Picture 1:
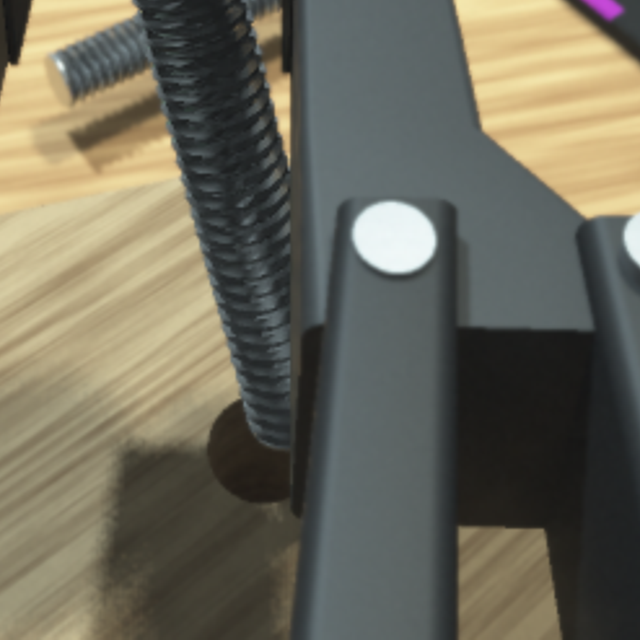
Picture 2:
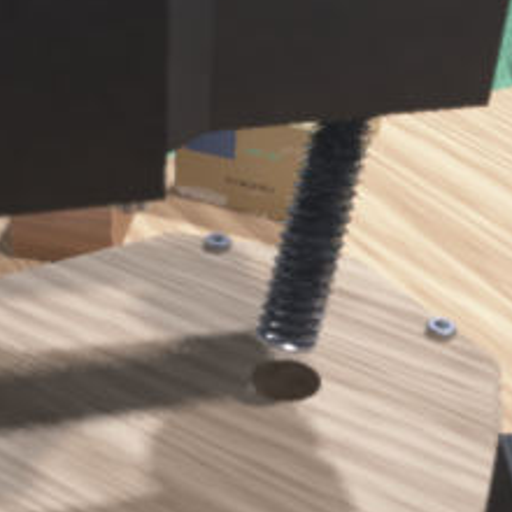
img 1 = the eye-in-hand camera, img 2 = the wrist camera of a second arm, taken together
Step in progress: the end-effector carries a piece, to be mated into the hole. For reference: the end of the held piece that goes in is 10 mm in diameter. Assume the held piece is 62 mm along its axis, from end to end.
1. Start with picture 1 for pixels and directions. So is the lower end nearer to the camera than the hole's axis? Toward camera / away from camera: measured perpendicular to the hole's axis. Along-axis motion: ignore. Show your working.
Picture 1: lower end at (298, 413), hole at (263, 447)
Picture 2: lower end at (284, 342), hole at (286, 379)
Let g be the gap along the axis, d the offset away from picture 1's camera, and s the offset to the right in picture 1
s ≈ 3.3 mm
In picture 1 it looks 3.0 mm out along the axis: 0.5 g + 0.87 d - 0.02 s = 3.0
In picture 2 it looks 5.5 mm out along the axis: 0.8 g + 0.21 d - 0.56 s = 5.5
Solving: g = 9.7 mm, d = -2.1 mm
So: Yes

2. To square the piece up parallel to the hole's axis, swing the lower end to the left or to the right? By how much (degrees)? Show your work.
Lower end at (298, 413)
30 mm back along its center line: (228, 146)
If it were straight, that would be at (311, 208)
The difference has a component of 86.7 px to the left
At about 11.47 px/mm, that's 86.7 / 11.47 = 7.6 mm
Its back end leans asin(7.6 / 30) = 15° that way, so its lower end points to the right
So: Left, 15 degrees

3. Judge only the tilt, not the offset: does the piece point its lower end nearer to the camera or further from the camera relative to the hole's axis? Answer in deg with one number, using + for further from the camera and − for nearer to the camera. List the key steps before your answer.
Lower end at (298, 413)
30 mm back along its center line: (228, 146)
If it were straight, that would be at (311, 208)
The difference has a component of 72.7 px further from the camera
At about 9.4 px/mm, that's 72.7 / 9.4 = 7.7 mm
Its back end leans asin(7.7 / 30) = 15° that way, so its lower end points nearer to the camera
So: -15
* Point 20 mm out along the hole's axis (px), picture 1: (267, 326)
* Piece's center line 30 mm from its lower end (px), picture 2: (337, 143)
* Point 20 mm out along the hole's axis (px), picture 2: (297, 271)
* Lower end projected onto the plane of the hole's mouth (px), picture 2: (279, 394)
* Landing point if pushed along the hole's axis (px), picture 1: (295, 469)
